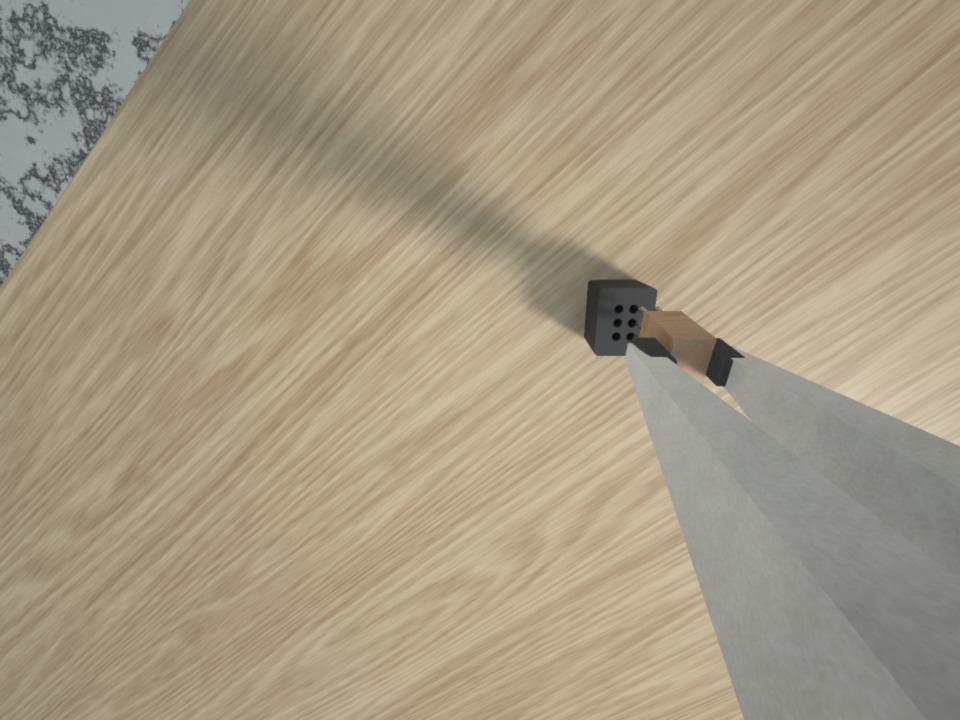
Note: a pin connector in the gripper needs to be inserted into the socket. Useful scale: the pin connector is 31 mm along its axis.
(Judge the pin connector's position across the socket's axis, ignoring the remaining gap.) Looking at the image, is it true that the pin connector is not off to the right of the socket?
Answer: No
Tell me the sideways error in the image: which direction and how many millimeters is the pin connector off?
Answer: Right, 4 mm
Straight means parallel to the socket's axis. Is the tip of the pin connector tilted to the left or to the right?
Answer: The tip is tilted to the left.
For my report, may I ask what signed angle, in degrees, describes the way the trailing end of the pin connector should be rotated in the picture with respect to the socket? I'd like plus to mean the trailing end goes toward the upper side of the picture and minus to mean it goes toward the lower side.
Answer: +7.3°
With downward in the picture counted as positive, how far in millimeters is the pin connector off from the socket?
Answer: -2 mm
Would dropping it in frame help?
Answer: Yes
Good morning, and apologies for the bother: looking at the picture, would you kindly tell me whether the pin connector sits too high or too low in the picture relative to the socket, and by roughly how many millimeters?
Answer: Too high, by 2 mm
